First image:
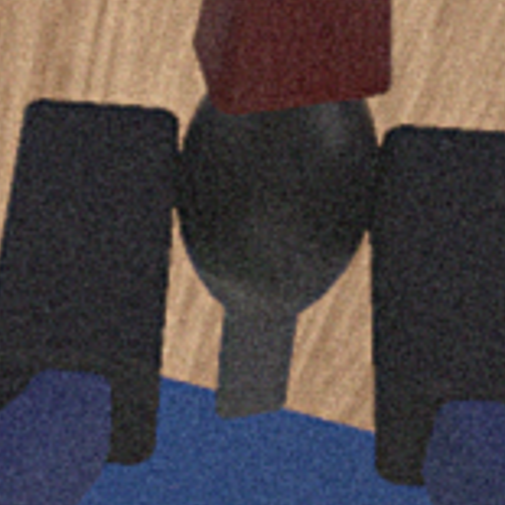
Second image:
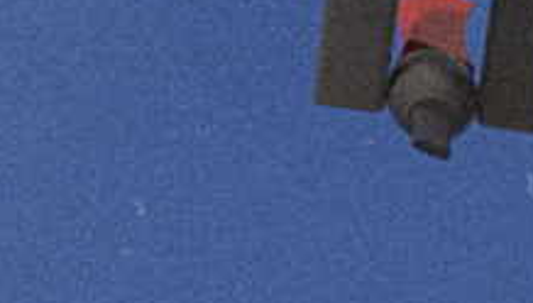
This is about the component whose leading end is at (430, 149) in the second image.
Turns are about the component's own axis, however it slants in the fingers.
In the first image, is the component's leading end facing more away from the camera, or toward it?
Away

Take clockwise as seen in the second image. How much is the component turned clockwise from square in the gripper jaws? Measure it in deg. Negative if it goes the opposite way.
16.1

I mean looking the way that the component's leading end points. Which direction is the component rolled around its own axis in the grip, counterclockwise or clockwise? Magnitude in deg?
Counterclockwise, 16.1°

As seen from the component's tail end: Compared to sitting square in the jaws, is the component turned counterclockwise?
Yes
